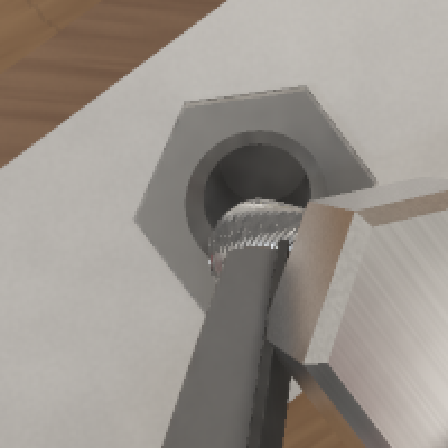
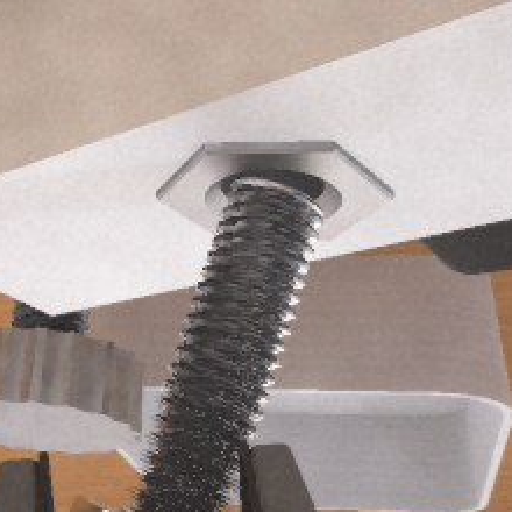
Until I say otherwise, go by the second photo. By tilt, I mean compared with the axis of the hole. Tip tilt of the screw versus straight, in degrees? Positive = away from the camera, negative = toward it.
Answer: -7°
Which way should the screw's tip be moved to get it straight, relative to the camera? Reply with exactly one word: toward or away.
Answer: away
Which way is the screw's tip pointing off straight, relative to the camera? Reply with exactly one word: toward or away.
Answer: toward
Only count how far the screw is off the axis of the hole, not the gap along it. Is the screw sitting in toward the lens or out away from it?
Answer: in
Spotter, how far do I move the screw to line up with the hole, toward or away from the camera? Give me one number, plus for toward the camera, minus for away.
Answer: -5 mm
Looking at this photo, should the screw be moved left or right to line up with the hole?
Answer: It should be moved left.
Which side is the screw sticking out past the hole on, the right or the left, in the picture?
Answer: right
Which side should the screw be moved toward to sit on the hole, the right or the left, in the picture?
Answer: left
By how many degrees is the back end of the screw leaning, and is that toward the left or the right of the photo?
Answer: 19°, toward the left.
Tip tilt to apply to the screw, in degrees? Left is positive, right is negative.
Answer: +19°
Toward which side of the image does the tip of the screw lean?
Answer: Right
